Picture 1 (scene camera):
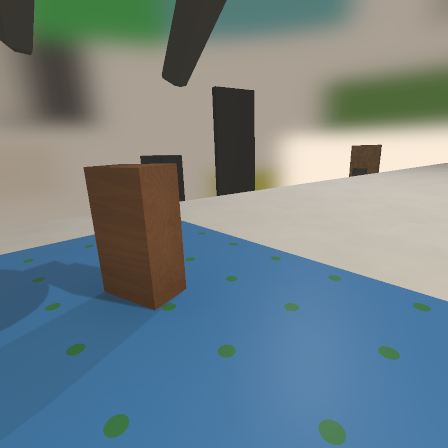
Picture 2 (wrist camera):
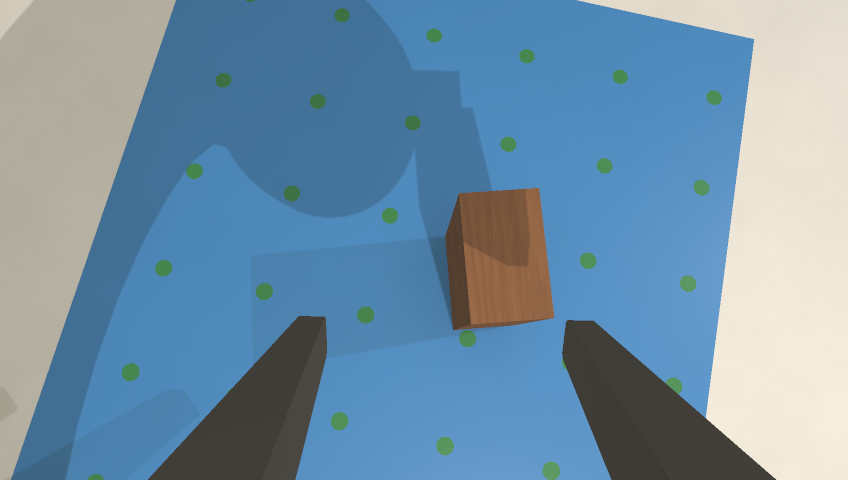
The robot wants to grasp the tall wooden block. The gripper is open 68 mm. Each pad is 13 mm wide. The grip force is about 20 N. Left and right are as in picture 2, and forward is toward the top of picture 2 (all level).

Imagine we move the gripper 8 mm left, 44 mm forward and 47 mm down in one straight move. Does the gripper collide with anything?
Yes.
